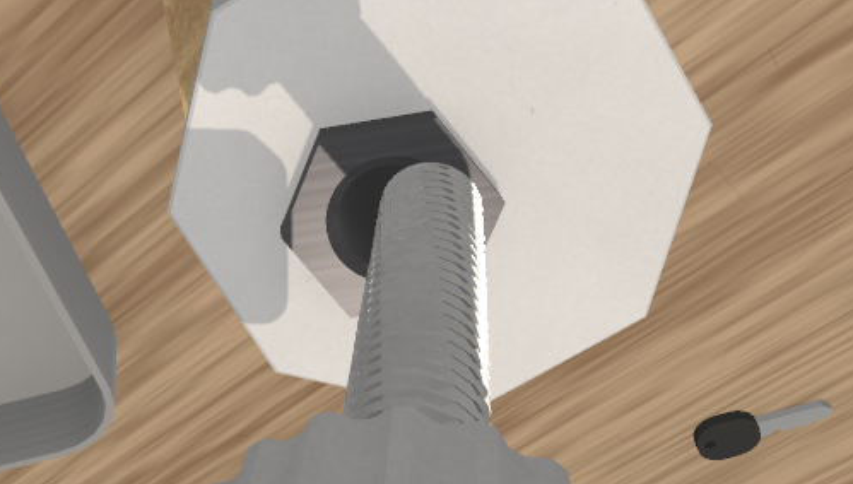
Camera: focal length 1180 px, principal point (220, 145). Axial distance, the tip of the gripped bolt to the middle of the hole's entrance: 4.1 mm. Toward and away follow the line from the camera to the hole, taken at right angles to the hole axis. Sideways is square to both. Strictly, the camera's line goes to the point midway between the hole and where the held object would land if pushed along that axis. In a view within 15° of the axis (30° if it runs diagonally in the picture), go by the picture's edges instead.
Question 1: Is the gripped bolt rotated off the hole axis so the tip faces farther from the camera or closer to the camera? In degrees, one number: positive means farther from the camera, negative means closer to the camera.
0
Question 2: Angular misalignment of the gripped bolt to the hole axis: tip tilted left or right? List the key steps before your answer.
Tip at (430, 207)
50 mm back along its center line: (419, 375)
If it were straight, that would be at (498, 344)
The difference has a component of 84.9 px left
At about 8.83 px/mm, that's 84.9 / 8.83 = 9.6 mm
Its back end leans asin(9.6 / 50) = 11° that way, so its tip points right
Answer: Right
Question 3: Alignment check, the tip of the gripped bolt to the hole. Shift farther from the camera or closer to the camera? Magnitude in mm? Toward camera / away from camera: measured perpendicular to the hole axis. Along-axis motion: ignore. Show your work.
Tip at (430, 207), hole at (392, 220)
Gap along the axis ≈ 4.1 mm
Pushed straight in, it lands at (426, 199)
Its miss has a component of 6.1 px closer to the camera
Scale that way ≈ 6.01 px/mm
Offset = 6.1 / 6.01 = 1.0 mm
Answer: Farther, 1.0 mm
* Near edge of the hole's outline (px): (371, 173)
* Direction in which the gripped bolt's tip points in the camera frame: [0.19, -0.34, 0.92]
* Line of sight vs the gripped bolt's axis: 23°
